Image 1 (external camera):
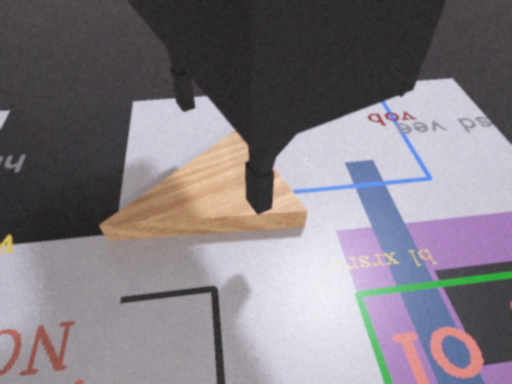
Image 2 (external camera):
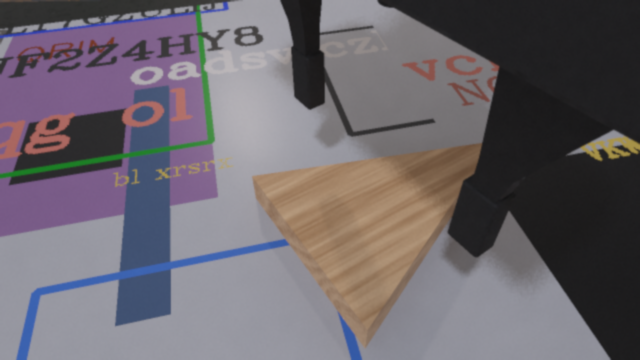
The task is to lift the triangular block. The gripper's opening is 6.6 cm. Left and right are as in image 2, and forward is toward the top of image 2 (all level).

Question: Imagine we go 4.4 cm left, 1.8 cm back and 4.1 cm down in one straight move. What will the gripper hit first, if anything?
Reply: The triangular block
